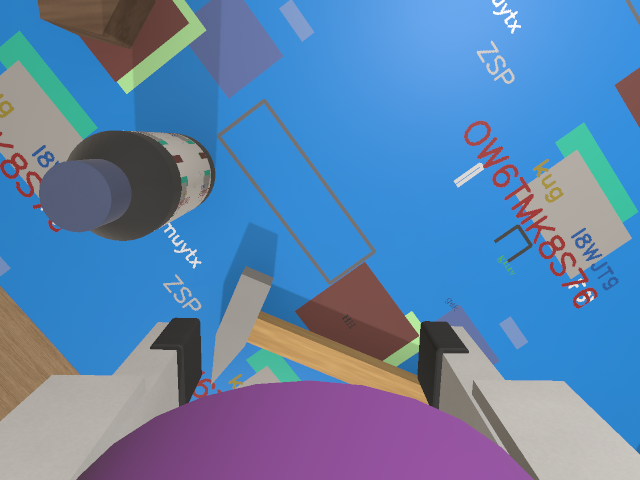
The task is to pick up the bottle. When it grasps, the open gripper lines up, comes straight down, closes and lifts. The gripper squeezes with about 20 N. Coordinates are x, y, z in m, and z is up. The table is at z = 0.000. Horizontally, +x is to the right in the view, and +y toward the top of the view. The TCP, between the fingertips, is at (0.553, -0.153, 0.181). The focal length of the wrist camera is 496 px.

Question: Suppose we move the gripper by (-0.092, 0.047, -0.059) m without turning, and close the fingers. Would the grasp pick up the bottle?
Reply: Yes
